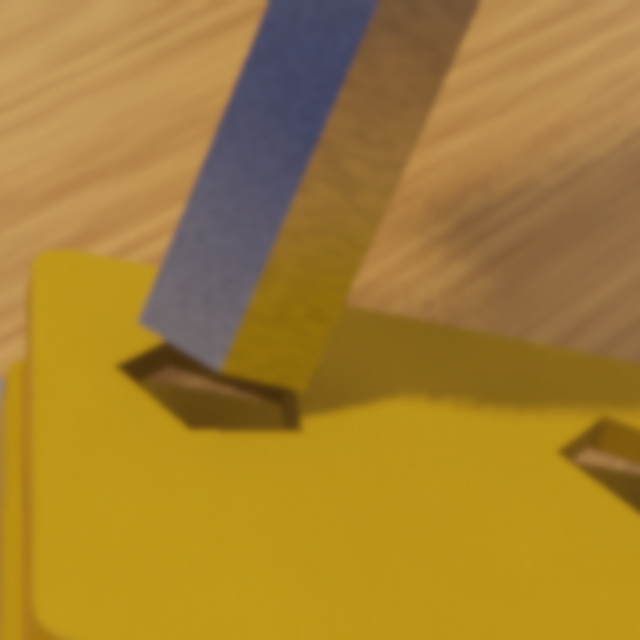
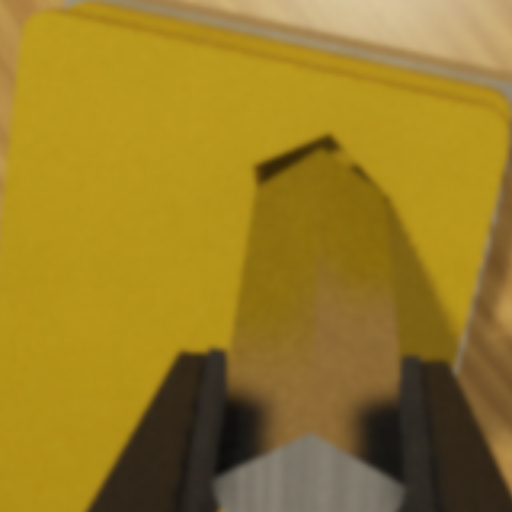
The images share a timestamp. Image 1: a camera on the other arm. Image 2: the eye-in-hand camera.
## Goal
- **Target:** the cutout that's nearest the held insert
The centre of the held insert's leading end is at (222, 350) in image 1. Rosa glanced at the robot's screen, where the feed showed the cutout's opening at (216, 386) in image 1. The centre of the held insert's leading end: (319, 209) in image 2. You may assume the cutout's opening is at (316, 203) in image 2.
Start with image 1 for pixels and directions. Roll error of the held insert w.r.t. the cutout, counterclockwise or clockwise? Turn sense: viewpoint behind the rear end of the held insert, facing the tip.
Counterclockwise
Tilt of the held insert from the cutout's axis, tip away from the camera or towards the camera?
Towards
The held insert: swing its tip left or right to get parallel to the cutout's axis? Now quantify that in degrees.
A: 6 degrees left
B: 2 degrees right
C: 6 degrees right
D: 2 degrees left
C
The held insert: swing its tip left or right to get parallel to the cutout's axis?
Right
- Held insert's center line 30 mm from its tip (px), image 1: (333, 90)
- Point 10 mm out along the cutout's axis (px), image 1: (240, 307)
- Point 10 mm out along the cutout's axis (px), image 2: (303, 221)
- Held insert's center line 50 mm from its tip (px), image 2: (311, 408)
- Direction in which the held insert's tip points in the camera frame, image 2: [0.02, -0.34, 0.94]
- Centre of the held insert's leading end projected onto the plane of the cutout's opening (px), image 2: (324, 203)
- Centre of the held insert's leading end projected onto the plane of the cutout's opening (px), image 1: (212, 380)
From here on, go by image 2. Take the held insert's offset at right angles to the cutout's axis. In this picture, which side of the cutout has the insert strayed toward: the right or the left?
It has strayed toward the right.
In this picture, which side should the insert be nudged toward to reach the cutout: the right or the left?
It should be nudged toward the left.
